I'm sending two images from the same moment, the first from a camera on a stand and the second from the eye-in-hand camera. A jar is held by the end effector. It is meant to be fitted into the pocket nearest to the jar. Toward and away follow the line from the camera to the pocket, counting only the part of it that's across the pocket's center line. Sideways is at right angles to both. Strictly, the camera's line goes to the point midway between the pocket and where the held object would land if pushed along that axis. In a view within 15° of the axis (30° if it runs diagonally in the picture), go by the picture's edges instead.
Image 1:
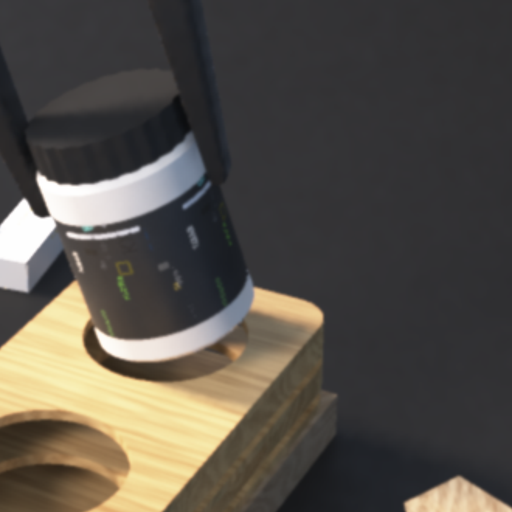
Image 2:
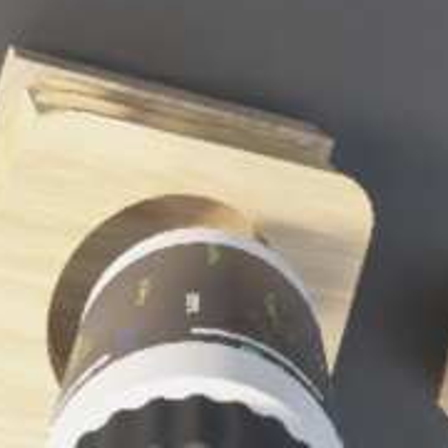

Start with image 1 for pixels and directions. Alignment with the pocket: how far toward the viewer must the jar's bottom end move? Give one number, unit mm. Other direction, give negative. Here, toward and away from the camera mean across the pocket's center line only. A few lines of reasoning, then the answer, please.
Image 1: leading end at [178, 318], pocket at [165, 334]
Image 2: leading end at [200, 344], pocket at [168, 316]
Let g be the gap along the axis, d the offset away from image 1's camera, and s the offset to the right in image 1
s ≈ 4.1 mm
In image 1 it looks 4.7 mm out along the axis: 0.83 g + 0.55 d = 4.7
In image 2 it looks 7.8 mm out along the axis: 0.47 g - 0.85 d + 0.23 s = 7.8
Solving: g = 8.1 mm, d = -3.6 mm
=> -3.6
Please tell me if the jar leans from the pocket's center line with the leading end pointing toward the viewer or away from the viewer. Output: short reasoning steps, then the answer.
If it were straight, the jar would be seen about 57° from end-on
It's seen about 61° from end-on
Its tail end leans 61 - 57 = 4° away from the viewer, so its leading end points toward the viewer
=> Toward
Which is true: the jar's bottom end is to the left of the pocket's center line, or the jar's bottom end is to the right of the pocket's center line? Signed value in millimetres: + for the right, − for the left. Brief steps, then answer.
Leading end at [178, 318], pocket at [165, 334]
Gap along the axis ≈ 8.1 mm
Pushed straight in, it lands at [178, 340]
Its miss has a component of 13.2 px to the right
Scale that way ≈ 3.26 px/mm
Offset = 13.2 / 3.26 = 4.0 mm
=> 4.0
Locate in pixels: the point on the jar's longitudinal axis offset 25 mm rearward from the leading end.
[153, 249]
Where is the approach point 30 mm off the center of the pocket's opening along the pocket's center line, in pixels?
[163, 250]
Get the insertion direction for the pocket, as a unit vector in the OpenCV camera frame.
[0.06, 0.83, 0.55]
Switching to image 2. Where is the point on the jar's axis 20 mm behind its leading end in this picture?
[197, 399]
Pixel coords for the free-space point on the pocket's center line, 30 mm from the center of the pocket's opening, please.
[206, 390]
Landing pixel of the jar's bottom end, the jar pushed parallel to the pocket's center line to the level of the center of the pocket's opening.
[190, 326]
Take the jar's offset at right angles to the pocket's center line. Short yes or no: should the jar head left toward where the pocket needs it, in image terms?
Yes
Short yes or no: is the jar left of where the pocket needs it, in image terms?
No
